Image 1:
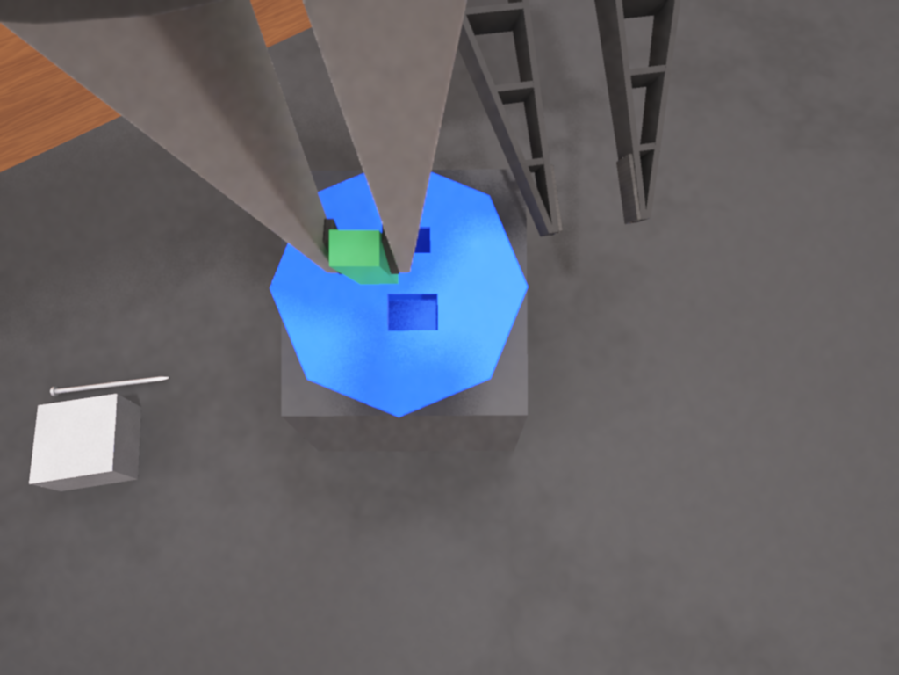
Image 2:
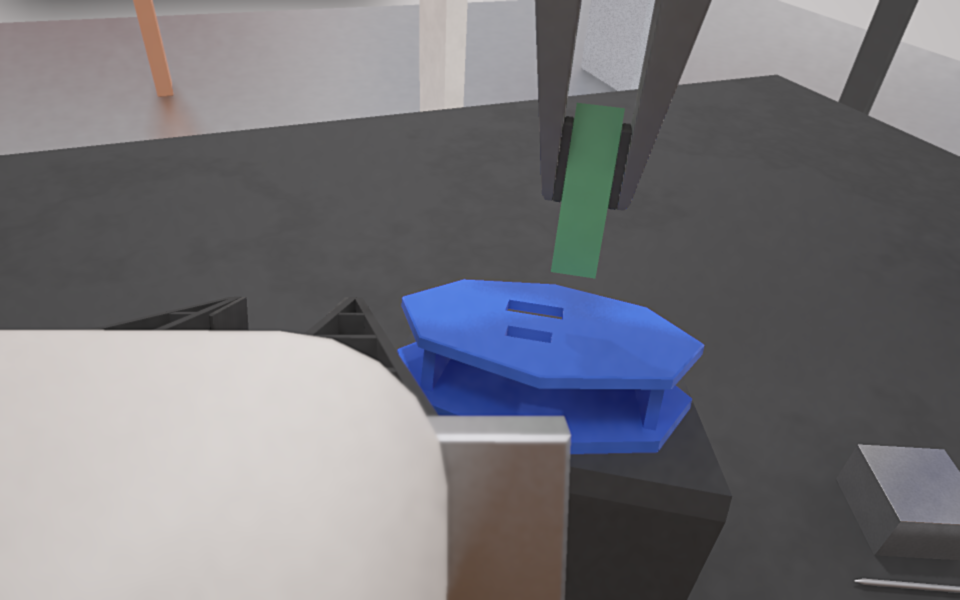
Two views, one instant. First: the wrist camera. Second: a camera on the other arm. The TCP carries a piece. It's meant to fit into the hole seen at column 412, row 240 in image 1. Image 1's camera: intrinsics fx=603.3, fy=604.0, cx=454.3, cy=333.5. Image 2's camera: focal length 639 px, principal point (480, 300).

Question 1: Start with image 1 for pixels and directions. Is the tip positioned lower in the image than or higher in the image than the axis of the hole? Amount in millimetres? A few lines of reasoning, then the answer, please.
Tip at (379, 270), hole at (412, 240)
Gap along the axis ≈ 14.9 mm
Pushed straight in, it lands at (385, 276)
Its miss has a component of 36.2 px toward the bottom of the picture
Scale that way ≈ 3.13 px/mm
Offset = 36.2 / 3.13 = 11.6 mm
Answer: lower, 11.6 mm

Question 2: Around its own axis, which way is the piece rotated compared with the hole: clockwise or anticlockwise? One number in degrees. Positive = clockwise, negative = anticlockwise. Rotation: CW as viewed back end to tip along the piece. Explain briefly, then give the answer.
Across its tip, its midline runs from (379, 256) to (379, 284)
Matched to the hole, that would run from (379, 256) to (379, 284)
So it's rolled about 0°
Answer: 0

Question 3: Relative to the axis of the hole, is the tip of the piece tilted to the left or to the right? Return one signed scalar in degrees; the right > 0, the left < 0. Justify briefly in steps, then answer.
Tip at (379, 270)
30 mm back along its center line: (362, 255)
If it were straight, that would be at (362, 255)
The difference has a component of 0.0 px to the left
At about 4.08 px/mm, that's 0.0 / 4.08 = 0.0 mm
Its back end leans asin(0.0 / 30) = 0° that way
Answer: 0

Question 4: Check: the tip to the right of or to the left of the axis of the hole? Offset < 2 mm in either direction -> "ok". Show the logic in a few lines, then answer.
Tip at (379, 270), hole at (412, 240)
Gap along the axis ≈ 14.9 mm
Pushed straight in, it lands at (385, 276)
Its miss has a component of 26.8 px to the left
Scale that way ≈ 3.13 px/mm
Offset = 26.8 / 3.13 = 8.6 mm
Answer: left
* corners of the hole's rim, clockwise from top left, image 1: (394, 226), (430, 226), (430, 253), (394, 253)
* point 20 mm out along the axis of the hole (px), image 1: (406, 227)
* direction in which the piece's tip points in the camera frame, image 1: [0.01, 0.02, 1.00]
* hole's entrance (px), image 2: (528, 334)
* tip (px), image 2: (573, 271)
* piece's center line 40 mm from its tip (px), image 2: (599, 112)
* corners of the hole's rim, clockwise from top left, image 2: (507, 325), (552, 332), (551, 343), (504, 335)
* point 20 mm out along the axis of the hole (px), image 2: (540, 256)
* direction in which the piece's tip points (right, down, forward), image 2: [-0.12, 0.95, 0.27]
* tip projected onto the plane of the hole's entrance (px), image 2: (564, 325)
